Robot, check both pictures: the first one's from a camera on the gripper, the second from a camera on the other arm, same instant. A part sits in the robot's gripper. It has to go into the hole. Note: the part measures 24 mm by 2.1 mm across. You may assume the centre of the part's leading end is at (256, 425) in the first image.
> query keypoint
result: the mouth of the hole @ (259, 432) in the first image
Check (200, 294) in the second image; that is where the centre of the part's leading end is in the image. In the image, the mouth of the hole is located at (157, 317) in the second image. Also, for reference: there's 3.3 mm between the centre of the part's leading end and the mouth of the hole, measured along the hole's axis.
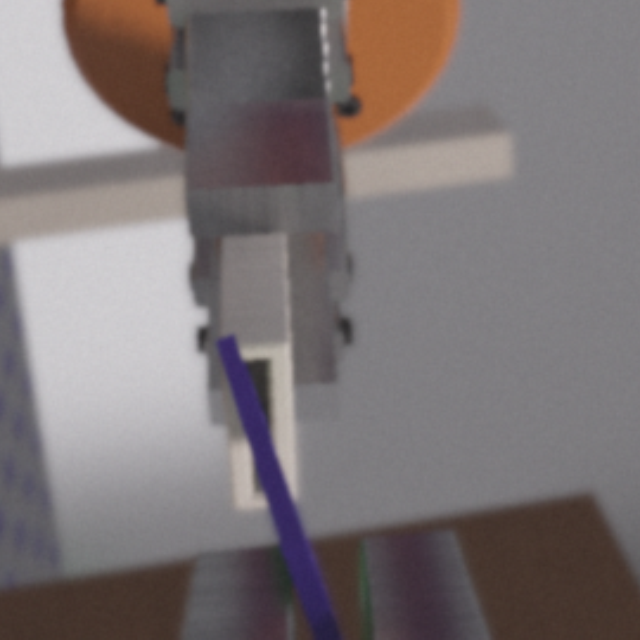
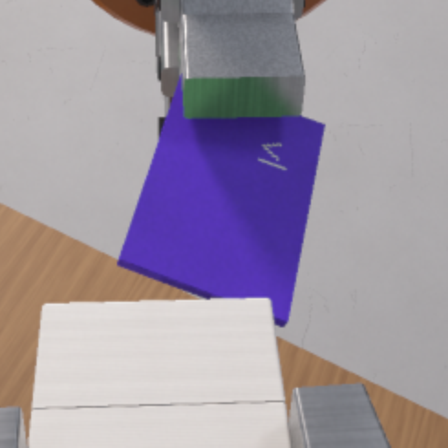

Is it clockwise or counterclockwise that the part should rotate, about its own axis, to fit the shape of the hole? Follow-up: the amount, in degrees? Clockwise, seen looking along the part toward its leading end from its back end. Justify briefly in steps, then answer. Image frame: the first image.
Across its leading end, its midline runs from (247, 429) to (265, 421)
Matched to the hole, that would run from (247, 427) to (266, 423)
So it's rolled about 13° counterclockwise
=> Clockwise, 13 degrees
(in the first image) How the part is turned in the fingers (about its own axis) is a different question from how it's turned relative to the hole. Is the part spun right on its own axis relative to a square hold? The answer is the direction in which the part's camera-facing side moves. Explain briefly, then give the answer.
Across its leading end, its midline runs from (247, 429) to (265, 421)
Square in the fingers, that would run from (247, 427) to (266, 423)
So it's rolled about 14° left
=> No
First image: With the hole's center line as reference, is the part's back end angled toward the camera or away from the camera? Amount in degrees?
Toward, 19 degrees
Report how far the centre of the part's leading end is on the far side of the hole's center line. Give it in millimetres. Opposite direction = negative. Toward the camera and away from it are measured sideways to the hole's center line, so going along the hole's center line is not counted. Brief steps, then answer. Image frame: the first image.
The first image: leading end at (256, 425), hole at (259, 432)
The second image: leading end at (200, 294), hole at (157, 317)
Let g be the gap along the axis, d the offset away from the first image's camera, and s the offset to the right in the first image
s ≈ -0.3 mm
In the first image it looks -0.7 mm out along the axis: 0.82 g + 0.58 d = -0.7
In the second image it looks 6.0 mm across the axis (right is positive): -1.0 d - 0.03 s = 6.0
Solving: g = 3.4 mm, d = -6.0 mm
=> -6.0
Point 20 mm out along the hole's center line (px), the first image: (261, 609)
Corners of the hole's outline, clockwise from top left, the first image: (242, 362), (267, 361), (275, 496), (252, 497)
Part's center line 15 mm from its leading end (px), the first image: (288, 519)
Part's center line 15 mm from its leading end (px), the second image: (226, 195)
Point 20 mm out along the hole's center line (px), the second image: (154, 197)
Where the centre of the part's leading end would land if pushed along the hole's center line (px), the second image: (202, 316)
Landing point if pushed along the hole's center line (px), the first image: (256, 399)
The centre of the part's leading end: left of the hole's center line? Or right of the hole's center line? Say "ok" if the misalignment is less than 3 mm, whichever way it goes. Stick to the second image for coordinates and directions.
Right
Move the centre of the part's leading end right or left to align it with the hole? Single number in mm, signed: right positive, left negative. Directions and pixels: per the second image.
-6.0
